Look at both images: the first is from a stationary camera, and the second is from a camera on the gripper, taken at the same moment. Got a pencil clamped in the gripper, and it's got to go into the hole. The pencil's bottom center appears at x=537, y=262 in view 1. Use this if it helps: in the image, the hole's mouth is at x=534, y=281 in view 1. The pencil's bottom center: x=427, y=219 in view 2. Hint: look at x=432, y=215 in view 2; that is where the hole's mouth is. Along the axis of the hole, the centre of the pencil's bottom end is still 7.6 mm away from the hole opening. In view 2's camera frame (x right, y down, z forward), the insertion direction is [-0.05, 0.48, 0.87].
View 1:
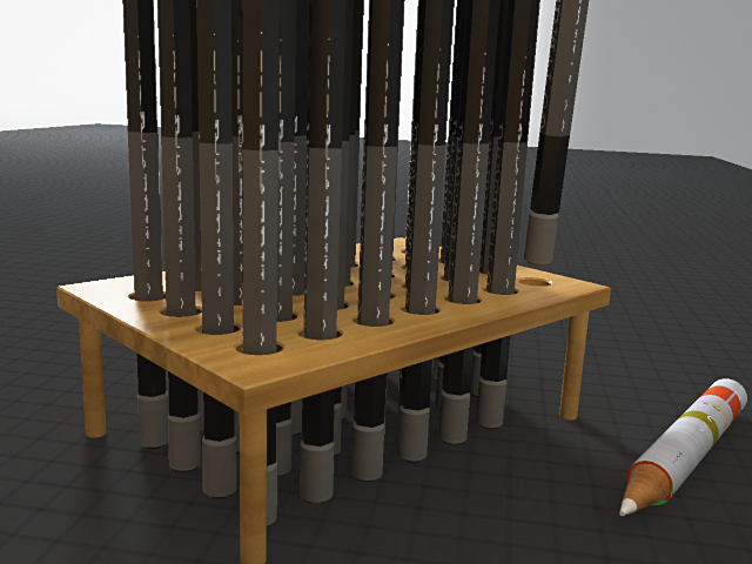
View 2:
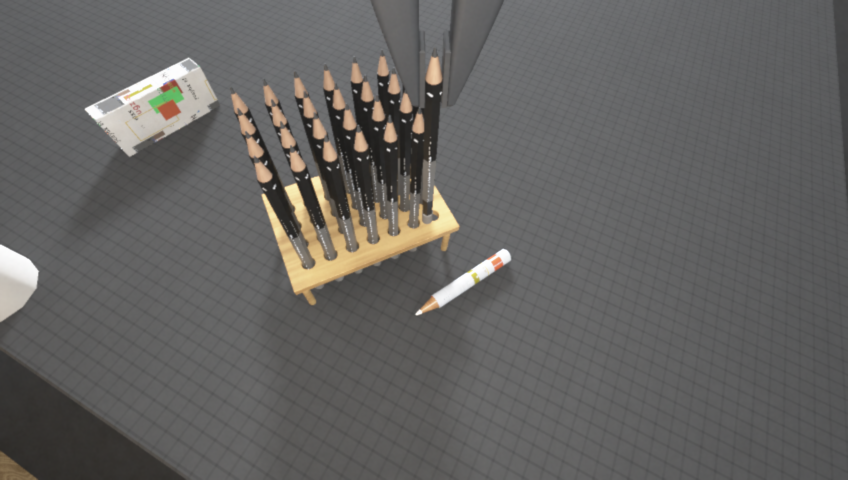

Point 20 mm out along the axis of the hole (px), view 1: x=541, y=210
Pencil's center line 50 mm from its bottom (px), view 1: x=563, y=66
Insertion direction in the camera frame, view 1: [-0.04, 0.97, 0.25]
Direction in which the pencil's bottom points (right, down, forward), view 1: [-0.04, 0.92, 0.39]
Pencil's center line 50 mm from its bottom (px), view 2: x=428, y=183
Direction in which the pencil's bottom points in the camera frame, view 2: [-0.01, 0.36, 0.93]
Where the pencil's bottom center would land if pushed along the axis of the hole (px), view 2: x=426, y=225
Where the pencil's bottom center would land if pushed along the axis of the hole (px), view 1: x=534, y=290

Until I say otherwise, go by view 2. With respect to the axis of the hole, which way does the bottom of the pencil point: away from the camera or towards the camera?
Away

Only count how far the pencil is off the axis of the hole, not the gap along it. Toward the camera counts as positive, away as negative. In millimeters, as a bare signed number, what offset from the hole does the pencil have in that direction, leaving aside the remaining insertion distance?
9.1

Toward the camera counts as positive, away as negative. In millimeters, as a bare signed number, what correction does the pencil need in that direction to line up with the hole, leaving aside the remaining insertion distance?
-9.1

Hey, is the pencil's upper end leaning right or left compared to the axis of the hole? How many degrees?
Left, 1°

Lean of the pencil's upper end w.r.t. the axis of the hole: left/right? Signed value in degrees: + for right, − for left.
-1

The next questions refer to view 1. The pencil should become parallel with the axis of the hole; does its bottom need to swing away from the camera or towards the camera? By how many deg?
Towards, 8°

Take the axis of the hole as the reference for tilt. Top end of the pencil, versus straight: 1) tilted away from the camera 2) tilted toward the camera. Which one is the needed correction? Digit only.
1
